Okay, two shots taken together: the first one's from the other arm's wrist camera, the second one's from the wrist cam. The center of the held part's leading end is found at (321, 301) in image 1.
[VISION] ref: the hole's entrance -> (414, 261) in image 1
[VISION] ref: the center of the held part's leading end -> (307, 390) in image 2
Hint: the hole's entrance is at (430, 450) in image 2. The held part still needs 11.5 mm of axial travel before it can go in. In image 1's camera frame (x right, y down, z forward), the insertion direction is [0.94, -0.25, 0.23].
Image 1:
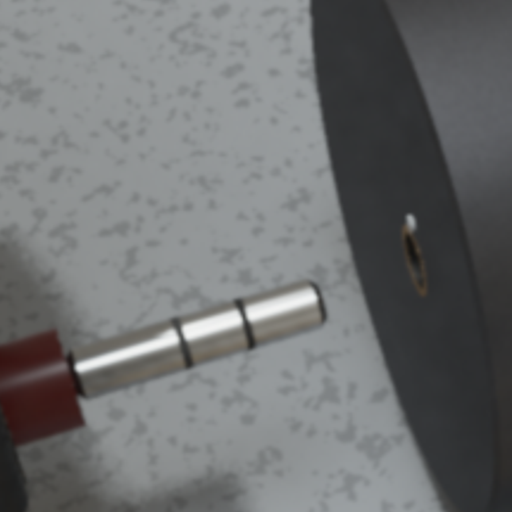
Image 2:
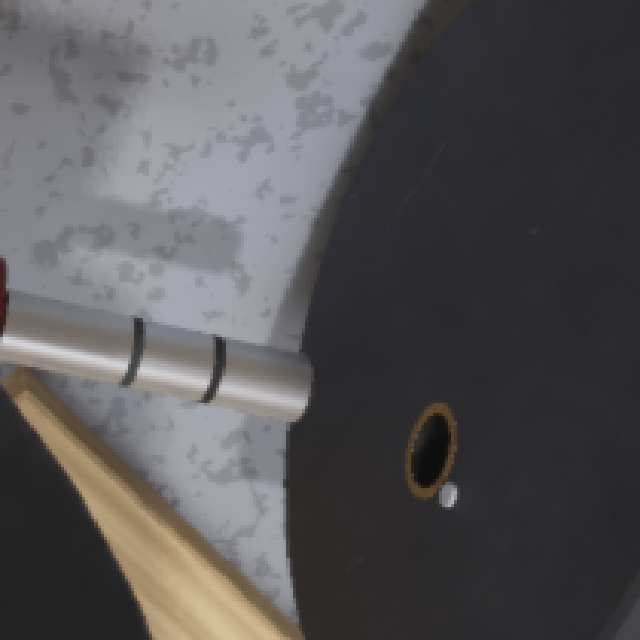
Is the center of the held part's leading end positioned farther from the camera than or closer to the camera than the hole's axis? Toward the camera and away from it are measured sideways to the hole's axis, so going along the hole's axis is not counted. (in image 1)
farther
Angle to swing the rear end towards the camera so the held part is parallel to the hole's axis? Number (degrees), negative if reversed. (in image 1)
0
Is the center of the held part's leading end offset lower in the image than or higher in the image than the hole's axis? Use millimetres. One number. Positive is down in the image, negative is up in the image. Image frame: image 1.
1.8
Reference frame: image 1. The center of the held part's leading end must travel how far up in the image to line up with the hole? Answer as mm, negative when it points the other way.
1.8
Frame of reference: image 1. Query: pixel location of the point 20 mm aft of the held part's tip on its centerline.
(156, 350)
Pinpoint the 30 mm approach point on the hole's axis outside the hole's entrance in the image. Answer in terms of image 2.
(115, 377)
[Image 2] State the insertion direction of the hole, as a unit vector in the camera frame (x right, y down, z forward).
[0.96, 0.23, 0.13]
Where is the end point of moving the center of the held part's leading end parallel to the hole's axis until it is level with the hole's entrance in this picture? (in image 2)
(423, 417)
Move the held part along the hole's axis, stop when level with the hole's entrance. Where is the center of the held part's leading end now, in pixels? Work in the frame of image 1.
(413, 276)
